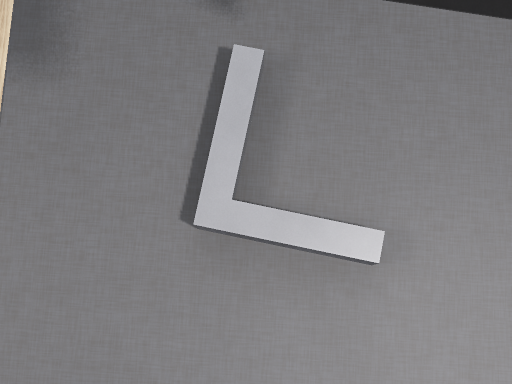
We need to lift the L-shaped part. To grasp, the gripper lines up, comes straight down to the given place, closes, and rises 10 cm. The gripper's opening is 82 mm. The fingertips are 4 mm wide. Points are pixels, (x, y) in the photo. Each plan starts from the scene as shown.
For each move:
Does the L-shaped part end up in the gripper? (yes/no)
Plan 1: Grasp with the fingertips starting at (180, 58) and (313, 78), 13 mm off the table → yes
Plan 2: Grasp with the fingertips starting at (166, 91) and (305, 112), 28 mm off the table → no
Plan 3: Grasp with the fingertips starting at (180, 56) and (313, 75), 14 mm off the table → yes
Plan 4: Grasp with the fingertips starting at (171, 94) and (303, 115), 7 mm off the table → yes
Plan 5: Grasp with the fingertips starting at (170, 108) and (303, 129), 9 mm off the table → yes
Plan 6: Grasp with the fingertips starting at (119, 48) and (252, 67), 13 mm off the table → no
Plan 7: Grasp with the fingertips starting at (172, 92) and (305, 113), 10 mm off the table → yes
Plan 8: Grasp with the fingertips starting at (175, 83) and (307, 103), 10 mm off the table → yes
